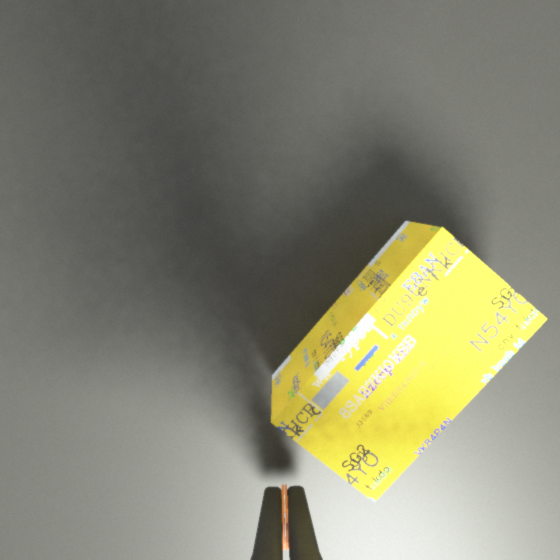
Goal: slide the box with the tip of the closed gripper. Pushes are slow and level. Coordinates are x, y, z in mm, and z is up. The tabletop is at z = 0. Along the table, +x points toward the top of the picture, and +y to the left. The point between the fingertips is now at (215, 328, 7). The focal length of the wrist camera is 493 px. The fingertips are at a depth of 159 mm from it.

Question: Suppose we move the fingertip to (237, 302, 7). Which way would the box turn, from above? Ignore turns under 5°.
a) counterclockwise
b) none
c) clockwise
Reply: a

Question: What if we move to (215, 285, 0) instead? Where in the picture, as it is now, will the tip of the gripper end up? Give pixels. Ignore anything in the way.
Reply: (411, 483)

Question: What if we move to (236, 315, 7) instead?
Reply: (324, 435)
